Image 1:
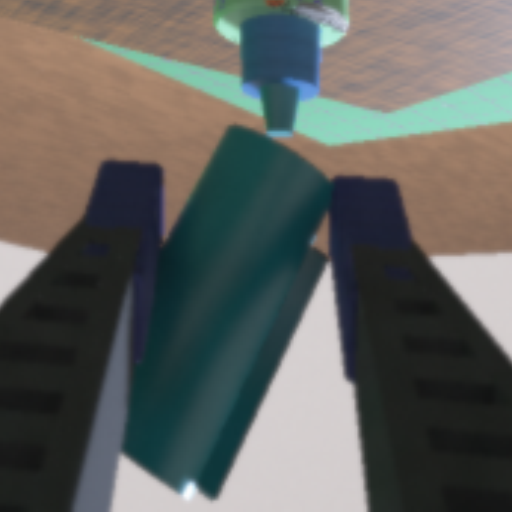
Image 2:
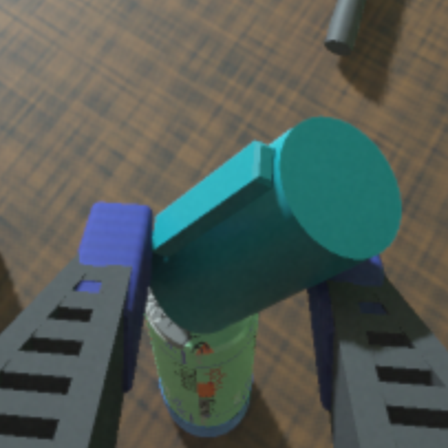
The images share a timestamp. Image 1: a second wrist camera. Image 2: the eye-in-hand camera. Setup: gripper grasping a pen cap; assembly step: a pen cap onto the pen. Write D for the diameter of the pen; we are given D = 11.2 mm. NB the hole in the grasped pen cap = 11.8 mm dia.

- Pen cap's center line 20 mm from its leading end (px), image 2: (270, 227)
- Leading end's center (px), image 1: (281, 158)
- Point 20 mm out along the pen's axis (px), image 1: (279, 310)
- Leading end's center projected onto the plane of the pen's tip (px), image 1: (281, 126)
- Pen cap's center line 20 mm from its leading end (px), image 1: (200, 316)
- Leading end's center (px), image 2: (196, 272)
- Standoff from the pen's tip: 3.8 mm

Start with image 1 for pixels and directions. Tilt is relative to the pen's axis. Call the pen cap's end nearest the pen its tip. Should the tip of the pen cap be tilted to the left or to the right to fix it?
The tip should be tilted to the left.

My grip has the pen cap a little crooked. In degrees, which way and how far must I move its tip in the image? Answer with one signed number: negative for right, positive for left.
27°

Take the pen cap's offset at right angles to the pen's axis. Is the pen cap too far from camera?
No

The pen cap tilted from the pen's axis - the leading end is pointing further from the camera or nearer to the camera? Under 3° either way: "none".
none
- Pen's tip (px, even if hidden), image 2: (199, 256)
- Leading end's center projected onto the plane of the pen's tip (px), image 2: (197, 281)
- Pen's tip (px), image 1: (279, 133)
